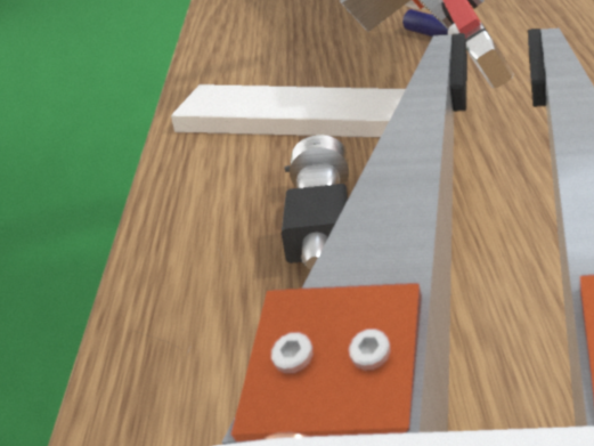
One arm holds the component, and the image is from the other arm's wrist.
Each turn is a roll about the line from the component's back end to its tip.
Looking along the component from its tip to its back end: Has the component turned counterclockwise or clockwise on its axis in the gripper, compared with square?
clockwise
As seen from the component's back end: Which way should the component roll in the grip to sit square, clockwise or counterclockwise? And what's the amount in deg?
clockwise, 6°
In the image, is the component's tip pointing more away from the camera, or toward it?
toward
